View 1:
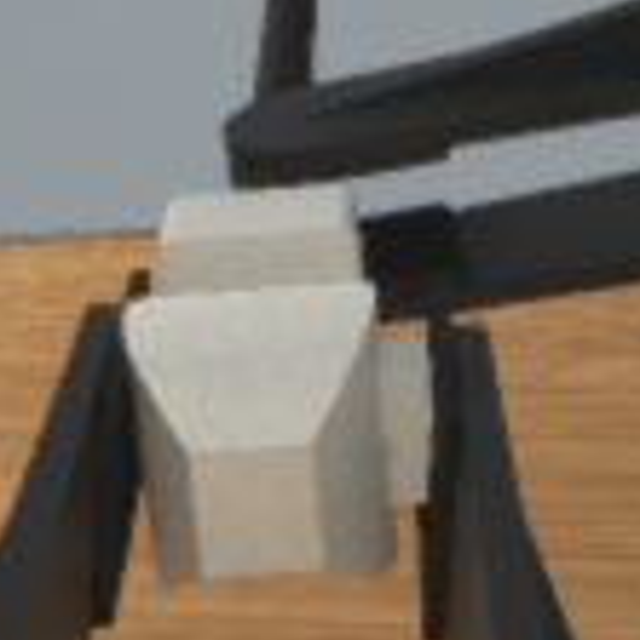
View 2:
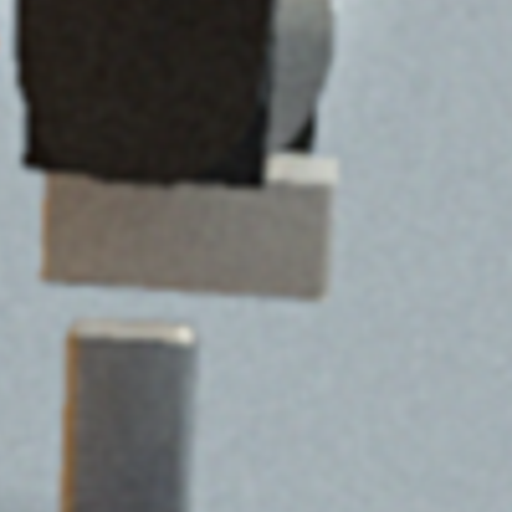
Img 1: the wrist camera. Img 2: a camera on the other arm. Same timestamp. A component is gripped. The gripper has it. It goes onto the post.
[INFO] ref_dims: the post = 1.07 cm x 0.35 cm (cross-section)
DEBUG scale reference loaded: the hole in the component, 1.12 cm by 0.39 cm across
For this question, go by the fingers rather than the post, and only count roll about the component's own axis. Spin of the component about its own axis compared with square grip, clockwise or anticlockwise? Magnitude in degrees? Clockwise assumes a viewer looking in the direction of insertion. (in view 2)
Anticlockwise, 8°

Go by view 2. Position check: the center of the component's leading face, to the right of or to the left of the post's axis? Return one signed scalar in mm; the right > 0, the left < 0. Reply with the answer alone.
4.2

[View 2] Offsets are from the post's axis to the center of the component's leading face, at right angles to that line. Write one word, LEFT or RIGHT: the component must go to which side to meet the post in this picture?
LEFT

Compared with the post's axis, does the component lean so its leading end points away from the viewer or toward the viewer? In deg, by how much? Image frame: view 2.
0°

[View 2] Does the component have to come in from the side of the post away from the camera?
No

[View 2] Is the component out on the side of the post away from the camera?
No

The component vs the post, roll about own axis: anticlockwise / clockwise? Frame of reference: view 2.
Clockwise

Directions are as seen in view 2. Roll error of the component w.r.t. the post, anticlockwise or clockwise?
Clockwise

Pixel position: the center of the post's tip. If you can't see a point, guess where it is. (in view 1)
(262, 344)

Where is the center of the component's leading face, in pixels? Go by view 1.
(274, 316)

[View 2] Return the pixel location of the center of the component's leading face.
(190, 275)

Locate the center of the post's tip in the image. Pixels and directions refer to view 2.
(133, 322)

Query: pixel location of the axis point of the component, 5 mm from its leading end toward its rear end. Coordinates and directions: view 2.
(193, 212)

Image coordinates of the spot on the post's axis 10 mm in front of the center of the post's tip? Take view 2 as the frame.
(139, 196)

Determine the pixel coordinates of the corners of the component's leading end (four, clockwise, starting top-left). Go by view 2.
(65, 251), (331, 268), (331, 303), (36, 284)

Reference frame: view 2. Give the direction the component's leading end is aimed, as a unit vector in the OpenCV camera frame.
[-0.05, 0.98, 0.18]

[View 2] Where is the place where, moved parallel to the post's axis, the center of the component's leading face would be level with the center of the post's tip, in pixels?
(187, 330)

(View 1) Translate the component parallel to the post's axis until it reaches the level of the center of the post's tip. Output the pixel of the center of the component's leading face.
(276, 293)

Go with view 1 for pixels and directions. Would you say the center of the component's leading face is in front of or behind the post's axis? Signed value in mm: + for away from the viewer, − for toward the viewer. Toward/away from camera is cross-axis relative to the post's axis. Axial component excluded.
-4.6

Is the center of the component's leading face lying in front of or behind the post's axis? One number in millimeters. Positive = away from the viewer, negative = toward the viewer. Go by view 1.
-4.6
